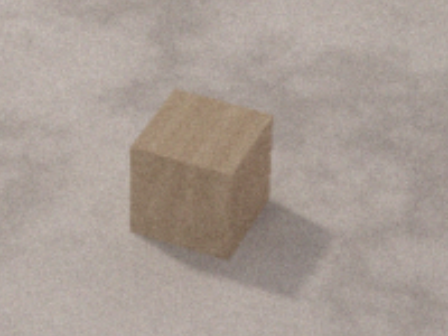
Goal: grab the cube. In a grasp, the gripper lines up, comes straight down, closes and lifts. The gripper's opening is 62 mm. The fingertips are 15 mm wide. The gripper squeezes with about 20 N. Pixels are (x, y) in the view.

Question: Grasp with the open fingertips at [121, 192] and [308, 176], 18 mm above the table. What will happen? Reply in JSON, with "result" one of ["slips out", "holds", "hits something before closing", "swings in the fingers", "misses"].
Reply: {"result": "holds"}
